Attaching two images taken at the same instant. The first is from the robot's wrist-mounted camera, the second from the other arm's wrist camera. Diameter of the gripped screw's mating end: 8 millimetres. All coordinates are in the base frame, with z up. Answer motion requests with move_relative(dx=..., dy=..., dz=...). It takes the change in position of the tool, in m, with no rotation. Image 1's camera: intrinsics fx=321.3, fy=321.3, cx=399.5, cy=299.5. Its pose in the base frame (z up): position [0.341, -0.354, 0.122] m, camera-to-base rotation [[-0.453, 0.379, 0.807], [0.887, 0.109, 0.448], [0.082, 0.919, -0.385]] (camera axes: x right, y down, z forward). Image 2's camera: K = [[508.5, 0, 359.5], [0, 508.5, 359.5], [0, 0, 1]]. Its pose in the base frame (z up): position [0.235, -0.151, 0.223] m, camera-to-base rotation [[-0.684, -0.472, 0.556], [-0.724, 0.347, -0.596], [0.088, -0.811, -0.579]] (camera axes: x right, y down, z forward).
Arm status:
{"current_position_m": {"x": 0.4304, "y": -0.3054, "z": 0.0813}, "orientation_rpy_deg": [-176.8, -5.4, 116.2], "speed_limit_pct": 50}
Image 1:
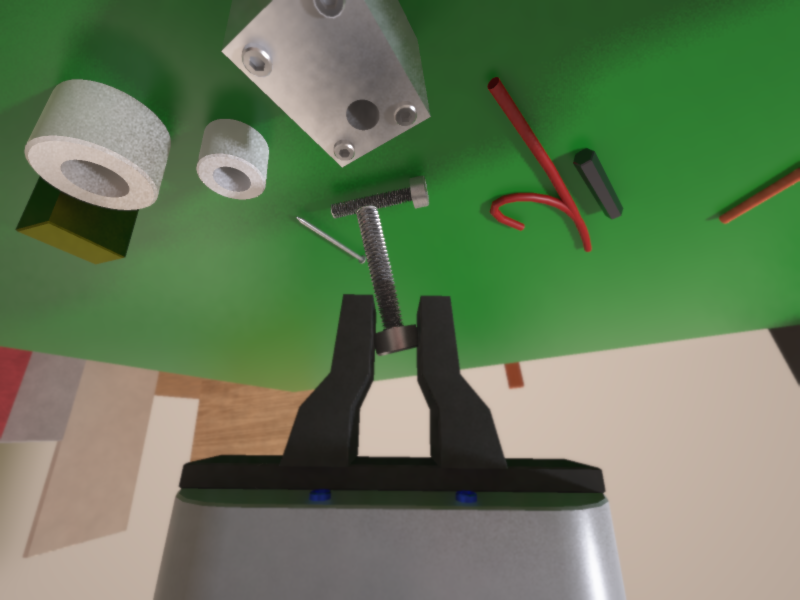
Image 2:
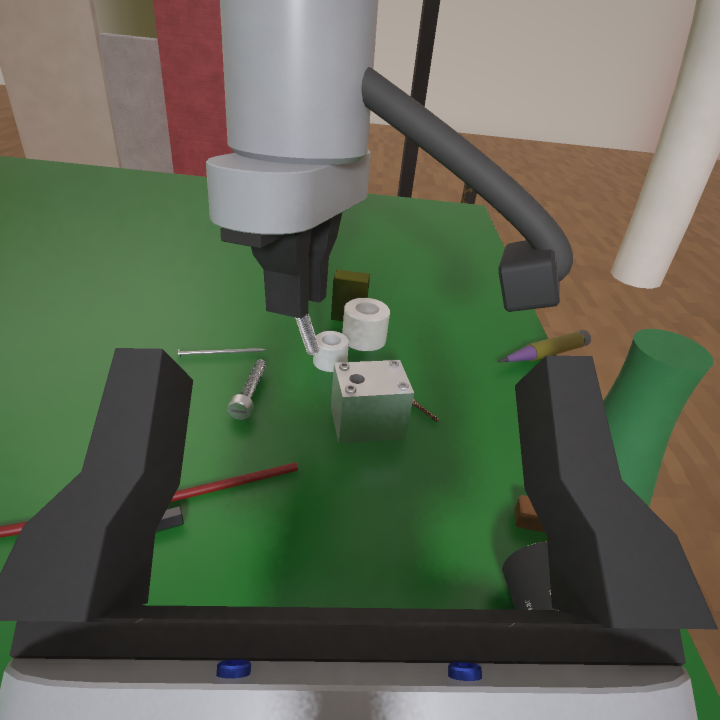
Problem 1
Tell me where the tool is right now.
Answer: {"x": 0.4304, "y": -0.3054, "z": 0.0813}
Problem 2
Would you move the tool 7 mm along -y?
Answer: move_relative(dx=0.0000, dy=-0.0070, dz=0.0000)
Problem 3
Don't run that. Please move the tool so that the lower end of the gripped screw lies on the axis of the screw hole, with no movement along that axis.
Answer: move_relative(dx=-0.0275, dy=-0.0116, dz=0.0000)
